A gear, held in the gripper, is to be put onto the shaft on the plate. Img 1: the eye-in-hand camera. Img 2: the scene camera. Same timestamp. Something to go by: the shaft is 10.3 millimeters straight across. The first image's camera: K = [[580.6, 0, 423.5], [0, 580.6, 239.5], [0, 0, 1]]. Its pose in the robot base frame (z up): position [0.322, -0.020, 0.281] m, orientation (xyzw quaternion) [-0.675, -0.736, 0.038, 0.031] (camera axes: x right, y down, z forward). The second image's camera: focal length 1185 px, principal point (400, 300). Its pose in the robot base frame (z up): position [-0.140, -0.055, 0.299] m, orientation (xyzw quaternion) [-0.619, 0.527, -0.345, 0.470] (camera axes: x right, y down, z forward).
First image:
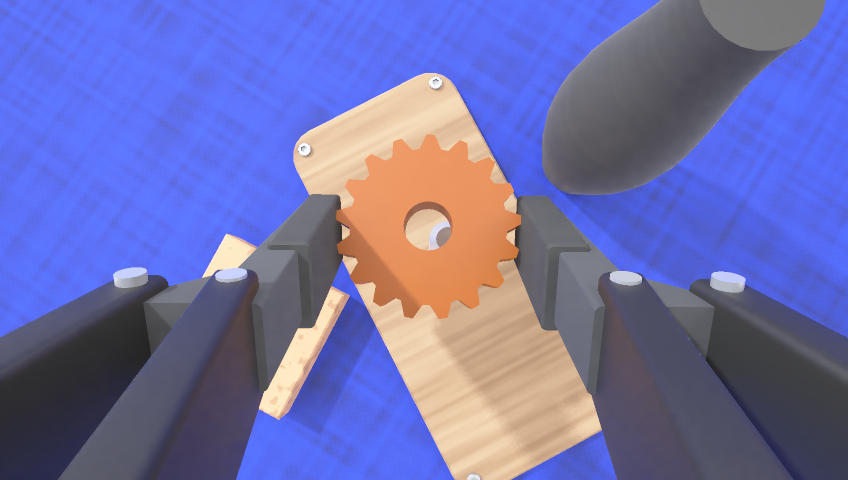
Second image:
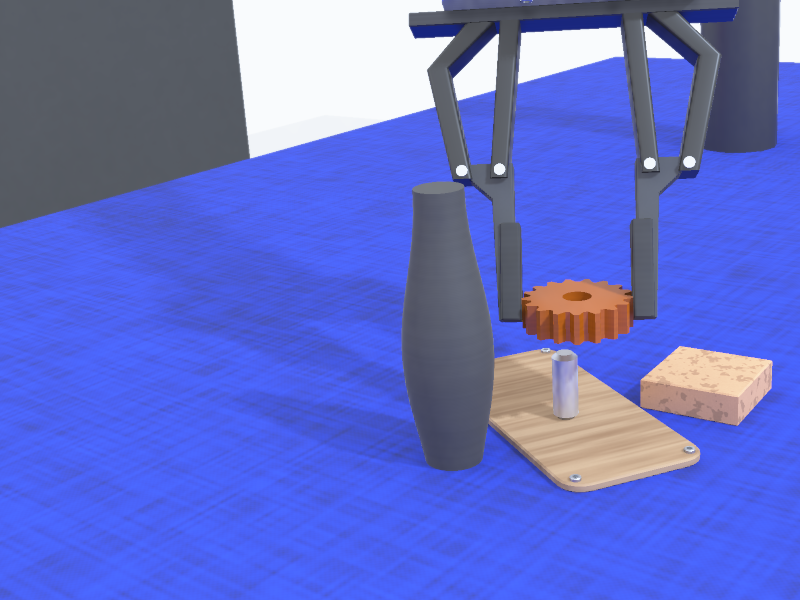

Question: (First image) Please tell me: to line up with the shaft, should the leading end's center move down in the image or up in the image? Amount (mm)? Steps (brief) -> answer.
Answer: Leading end at (428, 231), shaft at (448, 238)
Gap along the axis ≈ 11.9 mm
Pushed straight on, it lands at (428, 236)
Its miss has a component of 2.6 px up in the image
Scale that way ≈ 3.62 px/mm
Offset = 2.6 / 3.62 = 0.7 mm
Answer: 0.7 mm down
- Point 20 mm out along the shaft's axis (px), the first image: (450, 230)
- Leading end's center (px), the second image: (577, 324)
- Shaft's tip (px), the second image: (564, 352)
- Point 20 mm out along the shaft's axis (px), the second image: (563, 305)
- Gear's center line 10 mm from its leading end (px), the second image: (577, 301)
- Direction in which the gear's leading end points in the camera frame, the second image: [0.07, 0.94, 0.32]
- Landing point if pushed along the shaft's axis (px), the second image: (578, 352)
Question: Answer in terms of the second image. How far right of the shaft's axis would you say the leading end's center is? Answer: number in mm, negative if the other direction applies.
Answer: 5.5
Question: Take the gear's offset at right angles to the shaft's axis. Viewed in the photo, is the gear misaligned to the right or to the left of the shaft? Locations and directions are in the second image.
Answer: Right
